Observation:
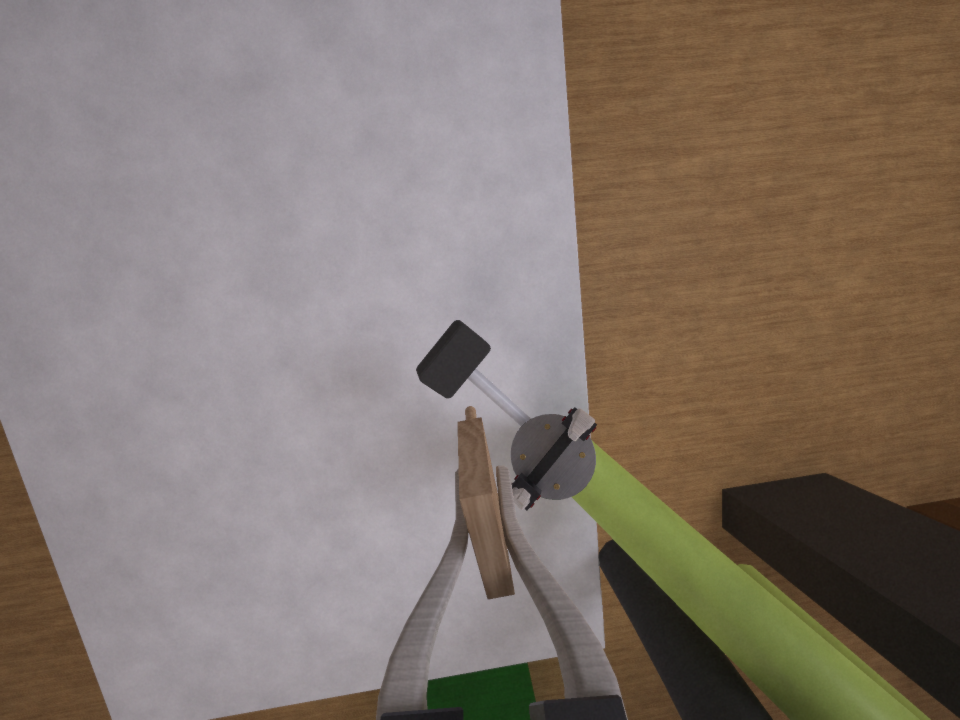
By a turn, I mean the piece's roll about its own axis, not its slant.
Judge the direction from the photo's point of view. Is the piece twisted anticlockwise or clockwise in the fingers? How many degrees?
Anticlockwise, 11 degrees
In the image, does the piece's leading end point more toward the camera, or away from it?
Away
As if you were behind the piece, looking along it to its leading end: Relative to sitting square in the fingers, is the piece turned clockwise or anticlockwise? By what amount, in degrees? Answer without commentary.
Anticlockwise, 11 degrees
